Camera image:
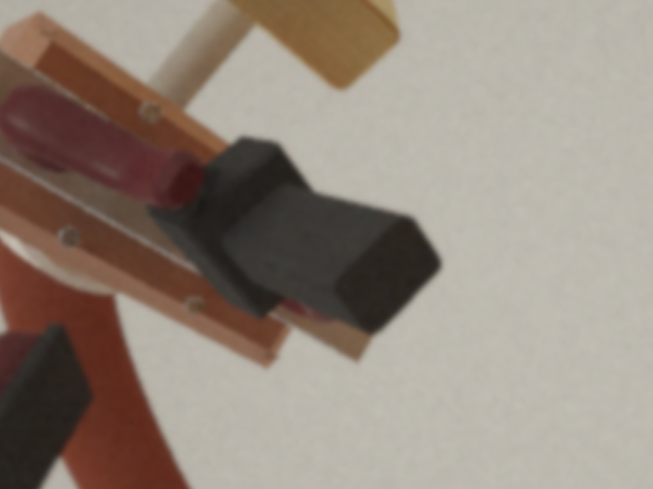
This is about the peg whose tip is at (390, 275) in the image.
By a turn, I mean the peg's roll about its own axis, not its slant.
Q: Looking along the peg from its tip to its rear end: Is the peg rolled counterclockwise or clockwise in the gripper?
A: clockwise
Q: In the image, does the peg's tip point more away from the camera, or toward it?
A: toward
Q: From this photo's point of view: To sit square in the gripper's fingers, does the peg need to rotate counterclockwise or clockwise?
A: counterclockwise
